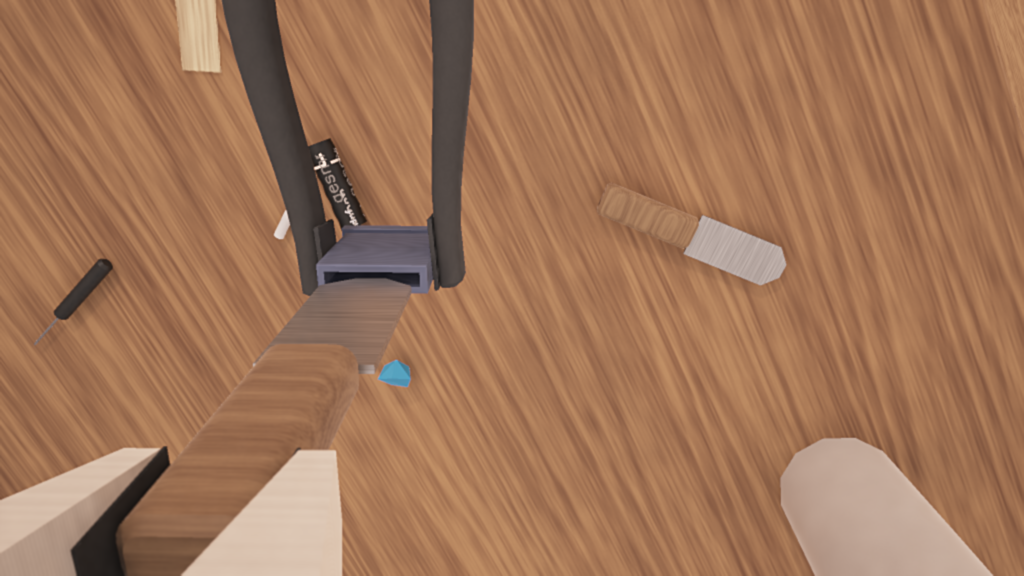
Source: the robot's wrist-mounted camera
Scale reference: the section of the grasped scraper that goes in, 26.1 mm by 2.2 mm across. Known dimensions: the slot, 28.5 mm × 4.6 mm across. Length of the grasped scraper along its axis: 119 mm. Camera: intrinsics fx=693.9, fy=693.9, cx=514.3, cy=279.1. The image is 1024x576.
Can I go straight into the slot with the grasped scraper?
Yes. It's lined up and straight, so slide it straight in.
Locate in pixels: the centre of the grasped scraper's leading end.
[371, 280]
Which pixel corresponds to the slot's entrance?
[372, 279]
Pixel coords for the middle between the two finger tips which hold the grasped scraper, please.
[237, 482]
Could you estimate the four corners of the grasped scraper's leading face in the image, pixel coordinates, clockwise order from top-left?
[356, 278], [386, 278], [386, 282], [356, 281]
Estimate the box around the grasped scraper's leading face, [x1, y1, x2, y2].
[356, 278, 386, 282]
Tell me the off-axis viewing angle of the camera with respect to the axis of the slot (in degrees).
22°
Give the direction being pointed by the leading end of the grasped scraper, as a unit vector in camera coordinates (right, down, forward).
[0.01, -0.32, 0.95]
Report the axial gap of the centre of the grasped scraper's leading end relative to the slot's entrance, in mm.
0.8 mm
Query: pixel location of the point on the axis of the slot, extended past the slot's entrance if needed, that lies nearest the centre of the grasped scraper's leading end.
[371, 280]
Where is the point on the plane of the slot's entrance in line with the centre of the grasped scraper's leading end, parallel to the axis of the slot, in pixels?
[372, 279]
